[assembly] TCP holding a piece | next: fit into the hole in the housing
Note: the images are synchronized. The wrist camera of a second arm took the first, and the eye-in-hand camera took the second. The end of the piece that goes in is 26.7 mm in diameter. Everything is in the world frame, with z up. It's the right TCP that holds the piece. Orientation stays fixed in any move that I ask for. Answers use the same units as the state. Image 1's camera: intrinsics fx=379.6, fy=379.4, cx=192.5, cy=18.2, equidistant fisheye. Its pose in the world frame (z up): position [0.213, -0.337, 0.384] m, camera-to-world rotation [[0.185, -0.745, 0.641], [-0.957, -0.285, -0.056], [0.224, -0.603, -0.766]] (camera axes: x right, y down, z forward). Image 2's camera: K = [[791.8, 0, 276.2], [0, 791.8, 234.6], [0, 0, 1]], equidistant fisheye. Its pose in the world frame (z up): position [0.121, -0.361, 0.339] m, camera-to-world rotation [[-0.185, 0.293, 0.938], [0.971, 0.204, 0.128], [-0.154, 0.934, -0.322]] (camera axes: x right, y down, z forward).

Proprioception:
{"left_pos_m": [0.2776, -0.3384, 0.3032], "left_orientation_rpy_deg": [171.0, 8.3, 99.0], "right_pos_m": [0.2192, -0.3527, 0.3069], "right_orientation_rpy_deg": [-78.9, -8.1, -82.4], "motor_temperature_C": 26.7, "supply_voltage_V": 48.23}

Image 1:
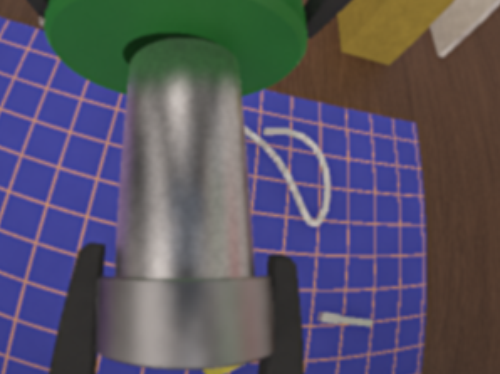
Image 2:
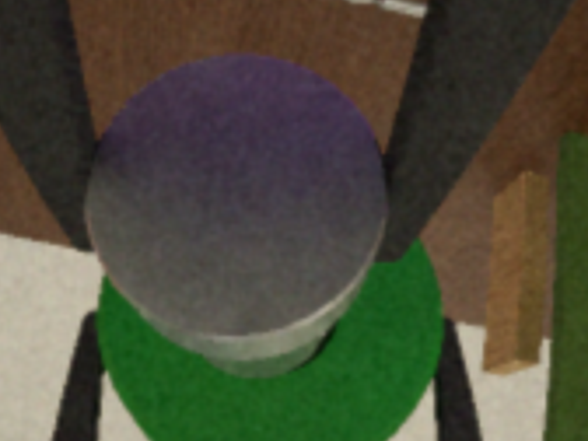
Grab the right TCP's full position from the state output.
[0.2192, -0.3527, 0.3069]

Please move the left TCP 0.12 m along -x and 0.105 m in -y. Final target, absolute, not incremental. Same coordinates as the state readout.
[0.1576, -0.4434, 0.3032]

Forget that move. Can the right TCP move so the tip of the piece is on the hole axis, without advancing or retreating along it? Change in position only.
[-0.0002, 0.0020, -0.0014]
